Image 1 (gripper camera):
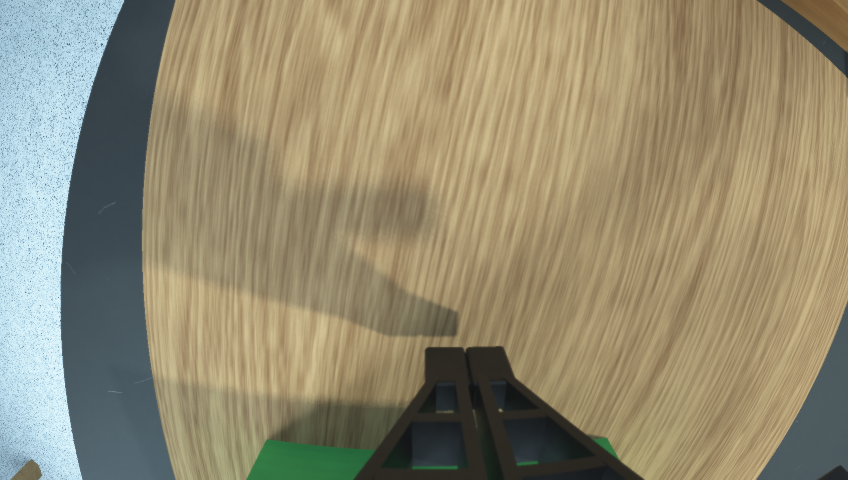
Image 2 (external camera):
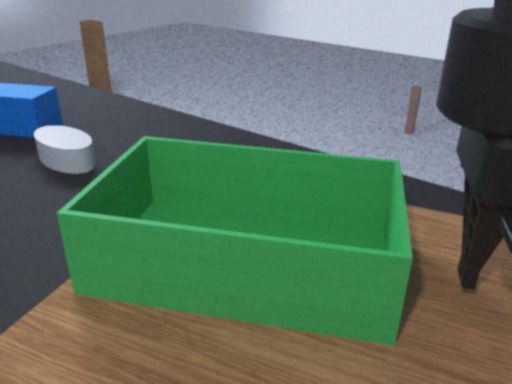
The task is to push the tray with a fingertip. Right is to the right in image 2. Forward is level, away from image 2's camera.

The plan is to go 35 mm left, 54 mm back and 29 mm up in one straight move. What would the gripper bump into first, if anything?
Nothing
